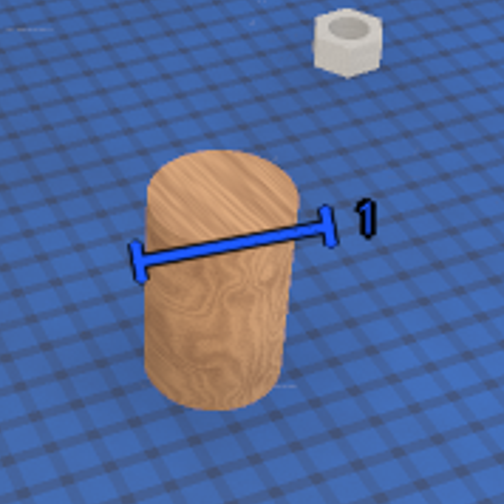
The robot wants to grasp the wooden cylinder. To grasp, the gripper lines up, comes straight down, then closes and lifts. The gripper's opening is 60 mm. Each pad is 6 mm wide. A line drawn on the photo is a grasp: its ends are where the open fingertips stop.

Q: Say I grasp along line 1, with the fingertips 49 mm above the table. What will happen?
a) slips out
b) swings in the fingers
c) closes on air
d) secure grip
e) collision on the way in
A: d
